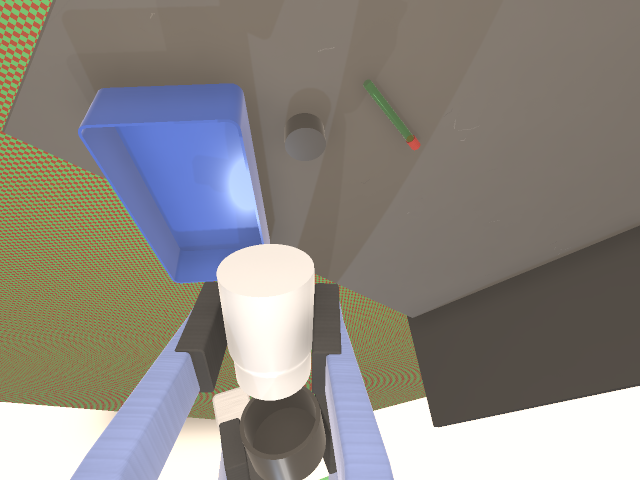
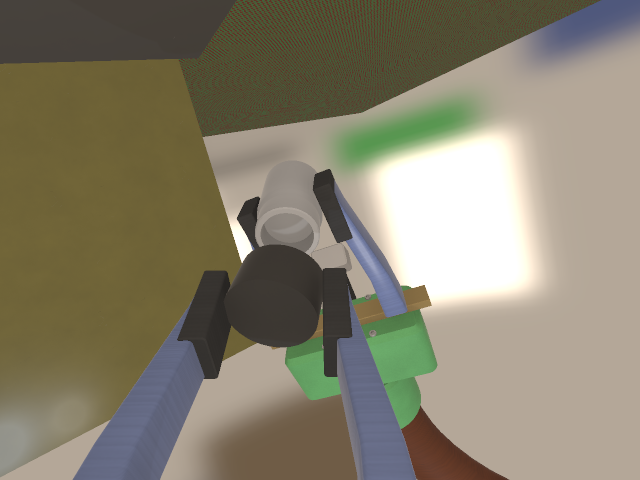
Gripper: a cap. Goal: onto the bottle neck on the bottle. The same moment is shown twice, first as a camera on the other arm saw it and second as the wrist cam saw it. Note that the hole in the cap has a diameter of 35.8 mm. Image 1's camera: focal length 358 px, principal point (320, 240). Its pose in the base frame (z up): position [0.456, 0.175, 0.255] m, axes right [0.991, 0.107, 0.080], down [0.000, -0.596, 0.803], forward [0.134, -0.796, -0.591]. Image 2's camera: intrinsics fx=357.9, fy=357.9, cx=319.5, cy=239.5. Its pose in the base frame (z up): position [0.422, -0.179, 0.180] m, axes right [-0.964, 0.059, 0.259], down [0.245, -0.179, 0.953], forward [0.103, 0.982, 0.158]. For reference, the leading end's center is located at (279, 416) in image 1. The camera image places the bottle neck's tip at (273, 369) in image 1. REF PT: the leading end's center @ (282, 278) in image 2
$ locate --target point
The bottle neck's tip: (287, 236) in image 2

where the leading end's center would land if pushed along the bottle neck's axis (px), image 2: (287, 243)
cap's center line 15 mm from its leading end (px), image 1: (285, 434)
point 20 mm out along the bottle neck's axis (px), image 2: (284, 259)
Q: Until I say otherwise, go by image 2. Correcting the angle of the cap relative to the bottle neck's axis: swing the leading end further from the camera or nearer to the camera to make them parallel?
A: further
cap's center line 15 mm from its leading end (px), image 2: (275, 301)
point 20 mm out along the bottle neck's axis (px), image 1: (276, 398)
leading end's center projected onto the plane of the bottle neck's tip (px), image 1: (277, 376)
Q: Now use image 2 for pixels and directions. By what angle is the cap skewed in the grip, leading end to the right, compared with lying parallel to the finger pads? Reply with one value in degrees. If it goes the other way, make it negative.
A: 8
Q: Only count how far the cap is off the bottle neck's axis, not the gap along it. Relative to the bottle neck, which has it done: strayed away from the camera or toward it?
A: away
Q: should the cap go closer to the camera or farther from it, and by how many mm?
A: closer to the camera, 4.6 mm
